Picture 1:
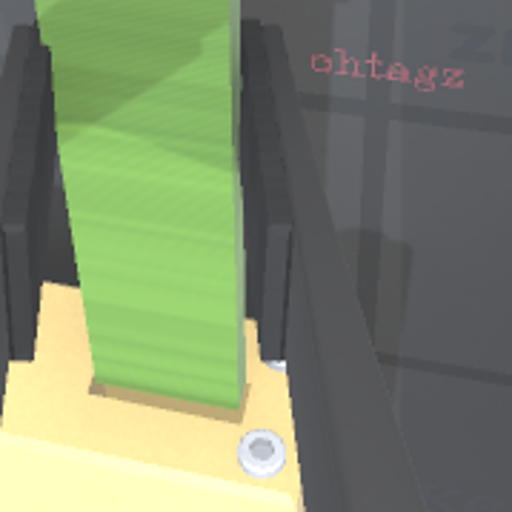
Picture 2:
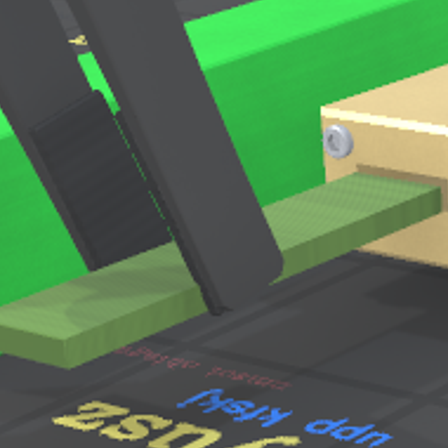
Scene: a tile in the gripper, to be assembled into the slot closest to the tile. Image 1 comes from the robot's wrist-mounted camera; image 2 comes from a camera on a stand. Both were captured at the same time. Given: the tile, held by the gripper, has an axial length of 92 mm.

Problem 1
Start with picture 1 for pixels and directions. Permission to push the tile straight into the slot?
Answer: Yes. It's lined up and straight, so slide it straight in.

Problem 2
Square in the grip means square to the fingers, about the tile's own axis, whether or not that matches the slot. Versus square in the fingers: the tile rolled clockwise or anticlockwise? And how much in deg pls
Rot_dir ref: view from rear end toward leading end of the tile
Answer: 14.8° clockwise
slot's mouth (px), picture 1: (169, 388)
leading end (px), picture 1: (170, 382)
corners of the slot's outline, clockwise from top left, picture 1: (100, 354), (251, 383), (241, 425), (86, 393)
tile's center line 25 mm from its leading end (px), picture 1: (160, 269)
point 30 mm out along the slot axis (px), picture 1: (157, 252)
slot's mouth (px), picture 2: (402, 188)
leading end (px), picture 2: (399, 191)
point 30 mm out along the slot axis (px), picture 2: (294, 230)
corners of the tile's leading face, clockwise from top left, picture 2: (356, 171), (441, 186), (443, 212), (358, 197)
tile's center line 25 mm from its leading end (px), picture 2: (310, 227)
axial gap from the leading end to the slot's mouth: 1 mm
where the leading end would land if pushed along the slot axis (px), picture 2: (402, 190)
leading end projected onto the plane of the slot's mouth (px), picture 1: (170, 385)
